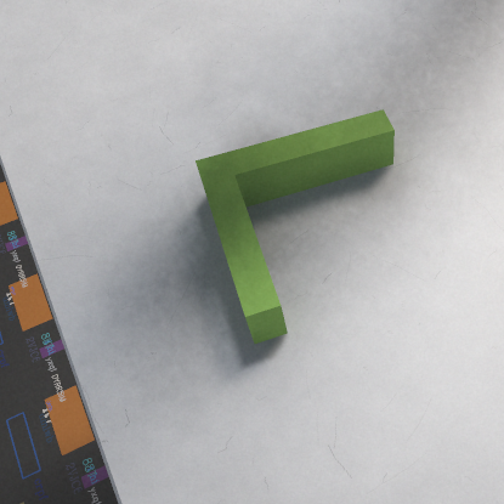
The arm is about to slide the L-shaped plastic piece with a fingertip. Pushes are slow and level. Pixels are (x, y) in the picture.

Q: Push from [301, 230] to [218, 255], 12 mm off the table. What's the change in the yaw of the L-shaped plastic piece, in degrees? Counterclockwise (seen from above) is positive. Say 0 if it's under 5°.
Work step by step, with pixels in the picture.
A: In the picture, it goes mostly left.
The center of mass is at [276, 202]. Projected to the push's height, it's at [277, 206].
The push's line passes below the center of mass.
Pushing left, below the center of mass, turns it clockwise.
Answer: -9
